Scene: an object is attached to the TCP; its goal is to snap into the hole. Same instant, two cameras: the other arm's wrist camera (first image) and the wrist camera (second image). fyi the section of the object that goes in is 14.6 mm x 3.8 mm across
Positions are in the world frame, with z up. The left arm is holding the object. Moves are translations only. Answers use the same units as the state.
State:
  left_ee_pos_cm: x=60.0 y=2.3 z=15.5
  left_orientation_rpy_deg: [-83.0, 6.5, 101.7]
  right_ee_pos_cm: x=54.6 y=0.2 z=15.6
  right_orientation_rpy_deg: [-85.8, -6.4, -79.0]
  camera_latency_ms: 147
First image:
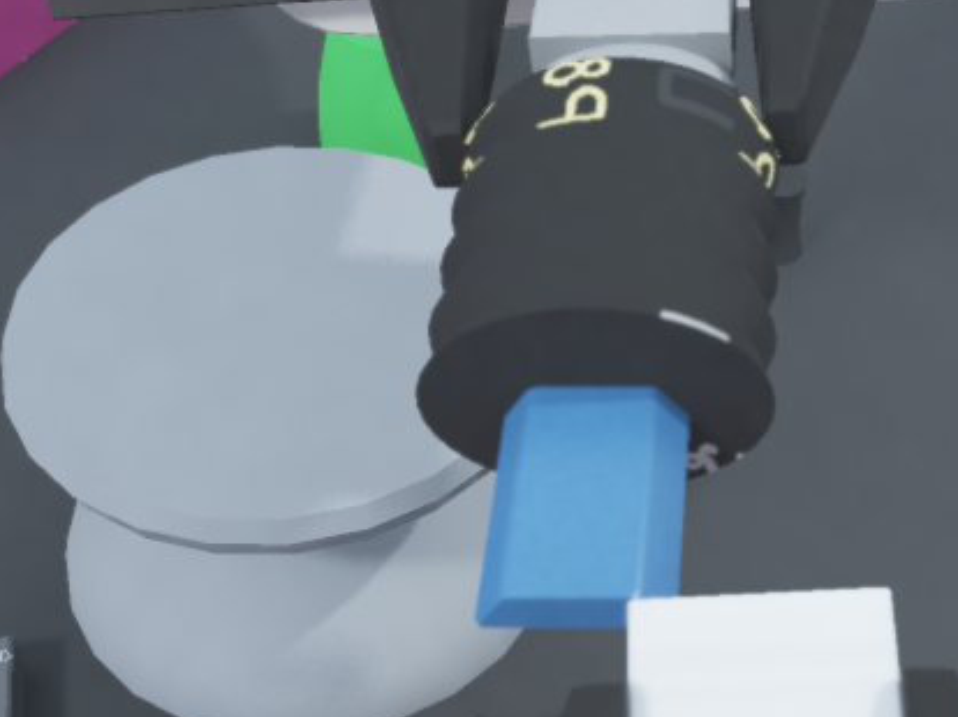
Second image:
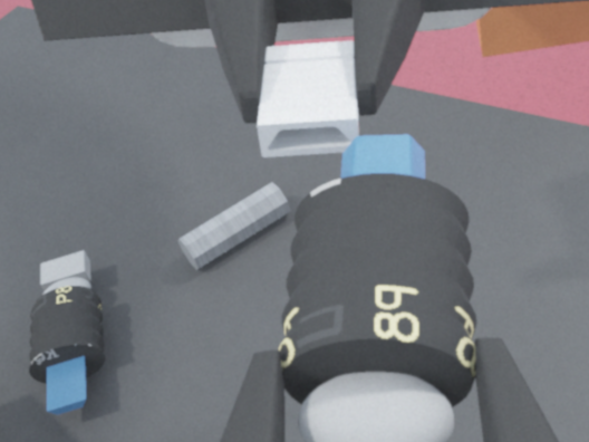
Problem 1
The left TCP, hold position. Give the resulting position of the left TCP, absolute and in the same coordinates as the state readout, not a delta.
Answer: x=60.0 y=2.3 z=15.5
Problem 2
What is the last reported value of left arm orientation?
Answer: [-83.0, 6.5, 101.7]
